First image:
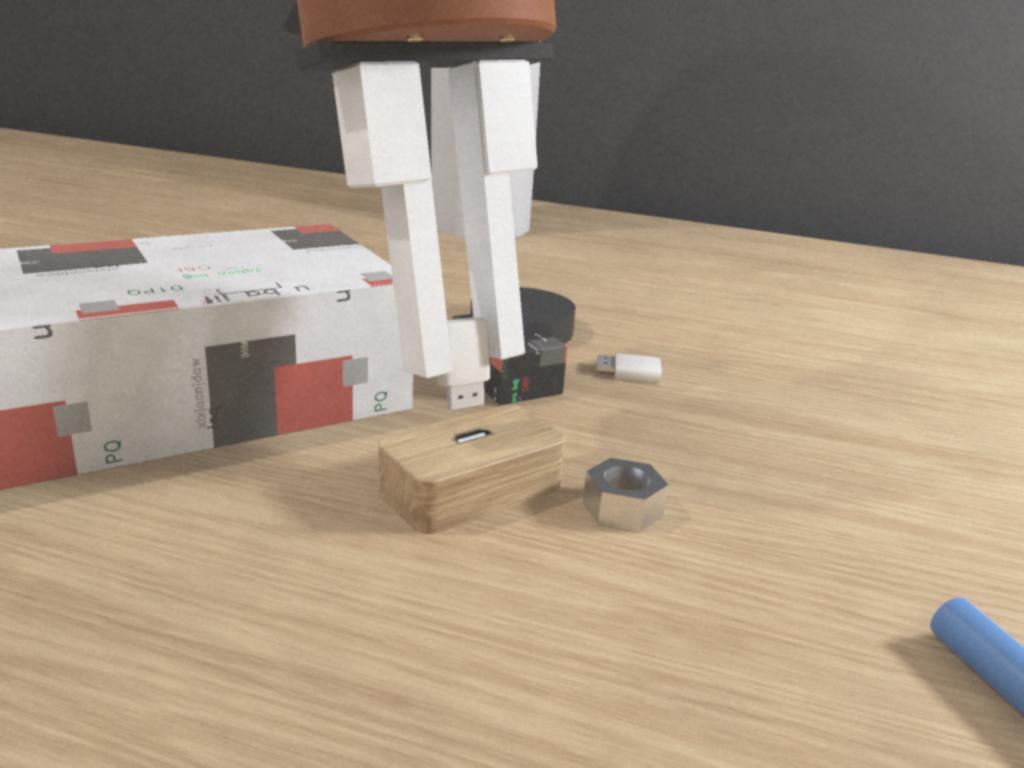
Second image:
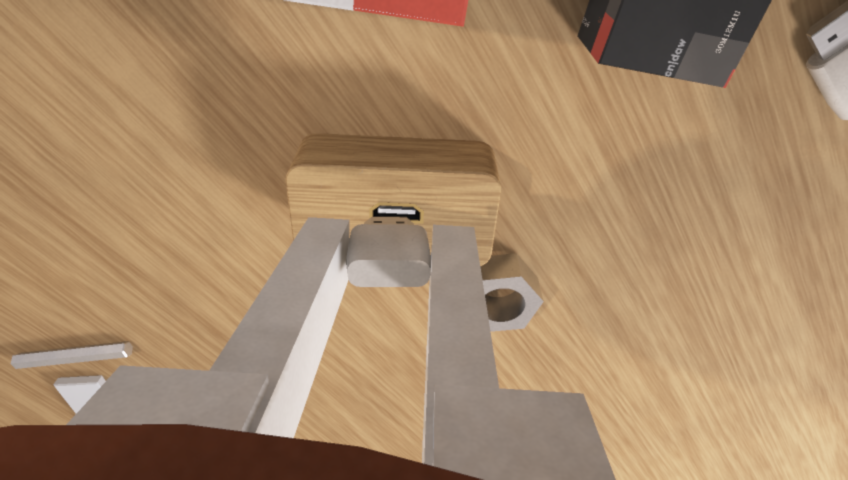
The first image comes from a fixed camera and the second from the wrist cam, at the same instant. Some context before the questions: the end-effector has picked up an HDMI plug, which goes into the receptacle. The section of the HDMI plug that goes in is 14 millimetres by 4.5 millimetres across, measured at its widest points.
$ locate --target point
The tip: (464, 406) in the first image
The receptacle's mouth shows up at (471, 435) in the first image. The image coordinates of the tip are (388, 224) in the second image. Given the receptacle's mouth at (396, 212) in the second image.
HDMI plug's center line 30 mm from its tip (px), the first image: (462, 323)
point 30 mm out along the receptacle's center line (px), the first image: (475, 359)
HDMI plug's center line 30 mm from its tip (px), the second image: (389, 271)
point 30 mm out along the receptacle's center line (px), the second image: (389, 277)
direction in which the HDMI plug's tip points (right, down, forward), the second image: [-0.06, -0.39, 0.92]
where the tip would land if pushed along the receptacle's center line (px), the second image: (391, 203)
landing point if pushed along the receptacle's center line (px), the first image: (463, 432)

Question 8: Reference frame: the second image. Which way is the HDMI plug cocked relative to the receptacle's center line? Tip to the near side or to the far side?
far side

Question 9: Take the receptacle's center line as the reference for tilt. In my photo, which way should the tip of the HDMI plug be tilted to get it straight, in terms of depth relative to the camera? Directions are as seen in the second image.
Toward the camera

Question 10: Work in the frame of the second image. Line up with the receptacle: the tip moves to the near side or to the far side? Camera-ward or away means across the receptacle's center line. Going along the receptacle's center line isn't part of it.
far side

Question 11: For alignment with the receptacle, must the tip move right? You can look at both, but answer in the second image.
yes

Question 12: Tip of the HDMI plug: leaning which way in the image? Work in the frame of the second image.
Left

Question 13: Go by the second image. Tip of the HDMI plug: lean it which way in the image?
Right

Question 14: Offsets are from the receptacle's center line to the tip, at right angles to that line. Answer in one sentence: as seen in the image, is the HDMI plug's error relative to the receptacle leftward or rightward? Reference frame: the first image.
Its error is leftward.
